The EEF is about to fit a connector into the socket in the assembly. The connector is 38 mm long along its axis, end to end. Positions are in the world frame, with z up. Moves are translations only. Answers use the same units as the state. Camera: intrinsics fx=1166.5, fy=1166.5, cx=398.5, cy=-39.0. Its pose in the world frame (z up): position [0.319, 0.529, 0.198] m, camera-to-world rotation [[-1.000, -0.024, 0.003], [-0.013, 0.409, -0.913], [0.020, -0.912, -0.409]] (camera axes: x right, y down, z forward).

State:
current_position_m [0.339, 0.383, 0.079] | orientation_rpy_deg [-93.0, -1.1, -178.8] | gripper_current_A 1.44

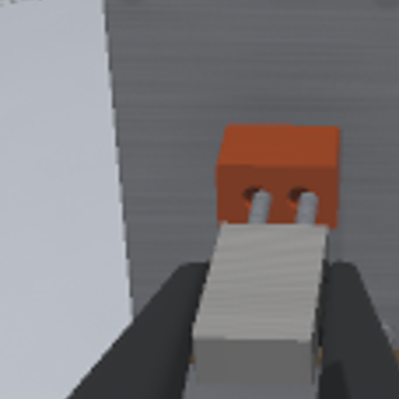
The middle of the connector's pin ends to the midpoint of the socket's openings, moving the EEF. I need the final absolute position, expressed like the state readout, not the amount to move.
[0.341, 0.375, 0.074]

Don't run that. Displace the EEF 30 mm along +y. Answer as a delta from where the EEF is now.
[0.000, 0.030, 0.000]

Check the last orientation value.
[-93.0, -1.1, -178.8]
